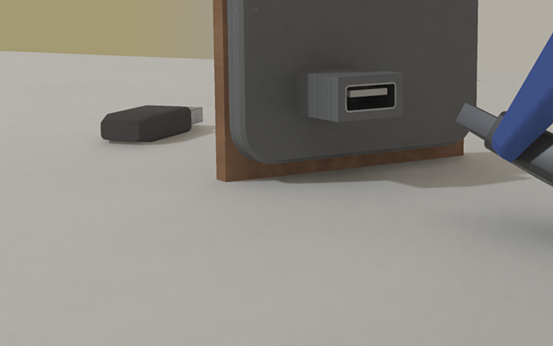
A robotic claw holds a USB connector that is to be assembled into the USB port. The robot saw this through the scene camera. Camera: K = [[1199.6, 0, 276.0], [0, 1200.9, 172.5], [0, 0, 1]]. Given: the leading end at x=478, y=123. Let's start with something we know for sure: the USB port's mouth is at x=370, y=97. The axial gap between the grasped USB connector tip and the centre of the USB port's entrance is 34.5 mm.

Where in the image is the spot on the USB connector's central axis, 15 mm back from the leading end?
x=531, y=150

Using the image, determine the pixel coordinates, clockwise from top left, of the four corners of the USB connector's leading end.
x=465, y=101, x=503, y=124, x=492, y=145, x=453, y=121

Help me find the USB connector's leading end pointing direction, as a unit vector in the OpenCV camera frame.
[-0.50, -0.35, 0.79]

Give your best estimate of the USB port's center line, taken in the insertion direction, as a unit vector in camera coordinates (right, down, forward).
[-0.51, -0.14, 0.85]

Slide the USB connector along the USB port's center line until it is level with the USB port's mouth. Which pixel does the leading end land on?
x=374, y=107

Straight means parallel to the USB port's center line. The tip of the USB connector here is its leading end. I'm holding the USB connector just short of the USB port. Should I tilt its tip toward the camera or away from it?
Away from the camera.

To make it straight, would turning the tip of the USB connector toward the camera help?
No

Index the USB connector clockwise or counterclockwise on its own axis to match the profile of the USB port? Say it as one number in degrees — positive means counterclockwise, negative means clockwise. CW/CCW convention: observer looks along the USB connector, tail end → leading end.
28

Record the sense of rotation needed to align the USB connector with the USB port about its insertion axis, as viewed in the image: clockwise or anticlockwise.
anticlockwise

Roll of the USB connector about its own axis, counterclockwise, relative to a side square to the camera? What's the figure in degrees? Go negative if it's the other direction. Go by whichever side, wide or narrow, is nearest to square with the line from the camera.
-3

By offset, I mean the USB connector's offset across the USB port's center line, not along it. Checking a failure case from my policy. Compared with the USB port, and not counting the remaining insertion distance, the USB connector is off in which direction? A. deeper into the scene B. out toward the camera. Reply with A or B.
A

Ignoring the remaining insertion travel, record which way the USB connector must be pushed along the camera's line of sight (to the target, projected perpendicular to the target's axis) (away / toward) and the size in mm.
Toward, 1.2 mm
